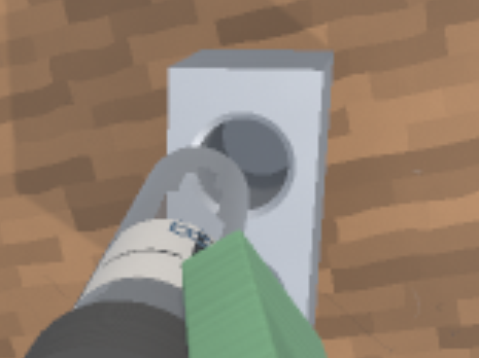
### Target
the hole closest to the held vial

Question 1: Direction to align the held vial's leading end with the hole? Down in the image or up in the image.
down
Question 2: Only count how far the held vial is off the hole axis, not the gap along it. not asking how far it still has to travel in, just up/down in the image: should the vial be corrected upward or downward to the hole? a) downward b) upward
a
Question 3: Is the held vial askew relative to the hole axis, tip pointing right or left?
left
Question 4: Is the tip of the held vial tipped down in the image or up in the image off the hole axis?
up
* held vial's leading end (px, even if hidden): (196, 197)
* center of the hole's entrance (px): (240, 167)
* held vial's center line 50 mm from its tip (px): (169, 275)
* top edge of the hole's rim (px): (242, 119)
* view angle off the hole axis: 14°
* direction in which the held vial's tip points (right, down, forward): [0.16, -0.41, 0.90]
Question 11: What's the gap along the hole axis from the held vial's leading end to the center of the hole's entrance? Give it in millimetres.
Can't tell exactly from nearly end-on: probably 34 to 61 mm. A look from the side would settle it.
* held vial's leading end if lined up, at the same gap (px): (209, 213)
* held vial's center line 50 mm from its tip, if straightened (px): (144, 264)
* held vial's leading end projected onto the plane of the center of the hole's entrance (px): (230, 153)
